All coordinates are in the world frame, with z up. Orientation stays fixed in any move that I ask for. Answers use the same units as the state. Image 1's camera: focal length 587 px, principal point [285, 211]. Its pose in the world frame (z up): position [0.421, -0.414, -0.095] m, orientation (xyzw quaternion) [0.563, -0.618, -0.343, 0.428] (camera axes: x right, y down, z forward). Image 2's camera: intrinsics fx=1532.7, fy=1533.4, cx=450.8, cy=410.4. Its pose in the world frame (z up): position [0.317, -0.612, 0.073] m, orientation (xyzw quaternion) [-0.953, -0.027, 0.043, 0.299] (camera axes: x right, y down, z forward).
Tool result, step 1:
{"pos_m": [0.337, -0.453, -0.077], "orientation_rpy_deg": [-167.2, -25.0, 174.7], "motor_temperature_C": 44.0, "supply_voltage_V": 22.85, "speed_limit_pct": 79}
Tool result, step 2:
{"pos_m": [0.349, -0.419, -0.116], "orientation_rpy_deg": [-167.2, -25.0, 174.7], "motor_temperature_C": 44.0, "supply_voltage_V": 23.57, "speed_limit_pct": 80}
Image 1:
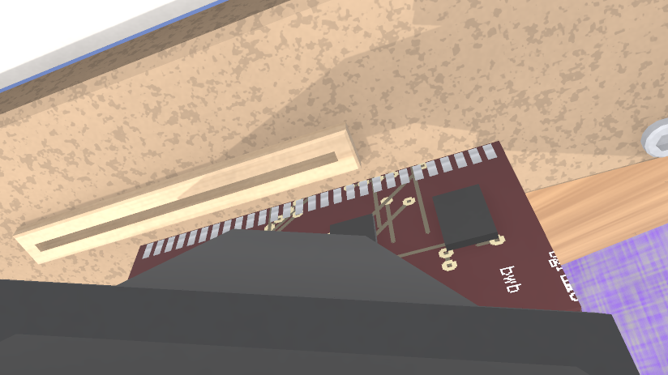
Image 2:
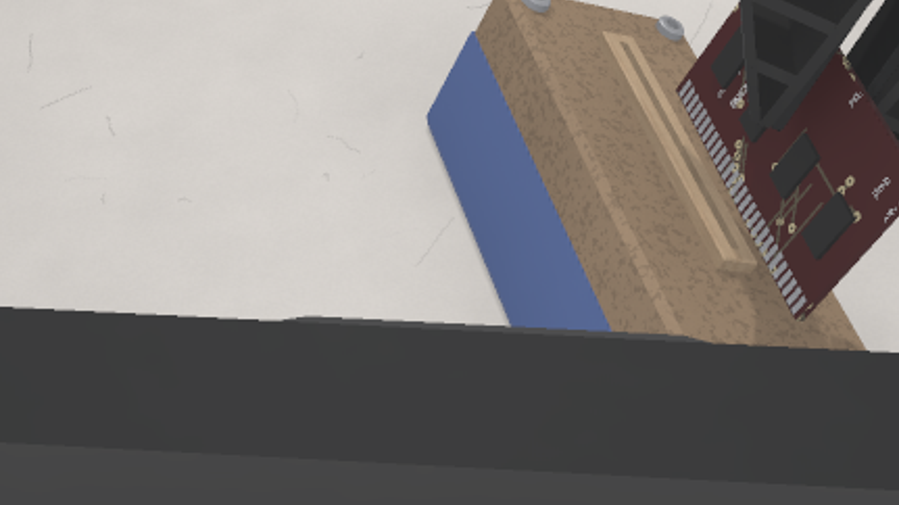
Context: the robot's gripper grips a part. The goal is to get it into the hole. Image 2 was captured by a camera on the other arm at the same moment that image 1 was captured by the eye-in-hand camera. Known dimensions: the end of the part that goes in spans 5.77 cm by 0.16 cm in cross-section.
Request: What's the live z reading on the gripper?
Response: -0.116
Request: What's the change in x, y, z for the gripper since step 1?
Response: [0.012, 0.034, -0.039]
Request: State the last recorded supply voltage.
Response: 23.57 V
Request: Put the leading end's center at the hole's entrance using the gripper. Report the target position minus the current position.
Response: [-0.010, 0.021, -0.007]
